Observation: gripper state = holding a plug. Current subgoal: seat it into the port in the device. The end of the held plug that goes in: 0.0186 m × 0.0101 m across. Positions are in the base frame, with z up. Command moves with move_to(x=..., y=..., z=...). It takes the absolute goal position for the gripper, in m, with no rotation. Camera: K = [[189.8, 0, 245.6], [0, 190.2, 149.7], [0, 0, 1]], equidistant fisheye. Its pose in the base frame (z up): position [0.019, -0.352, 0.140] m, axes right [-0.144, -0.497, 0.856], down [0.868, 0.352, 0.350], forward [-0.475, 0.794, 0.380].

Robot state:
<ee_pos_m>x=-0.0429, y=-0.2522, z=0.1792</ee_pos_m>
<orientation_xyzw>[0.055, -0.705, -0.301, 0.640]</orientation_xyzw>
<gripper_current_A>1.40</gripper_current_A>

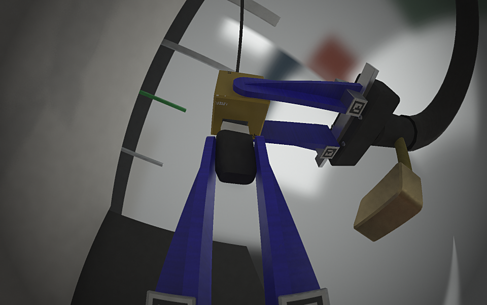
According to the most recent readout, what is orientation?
[0.055, -0.705, -0.301, 0.640]

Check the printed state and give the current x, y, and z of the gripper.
x=-0.0429, y=-0.2522, z=0.1792

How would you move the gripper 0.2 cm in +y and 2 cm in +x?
move_to(x=-0.0229, y=-0.2502, z=0.1792)
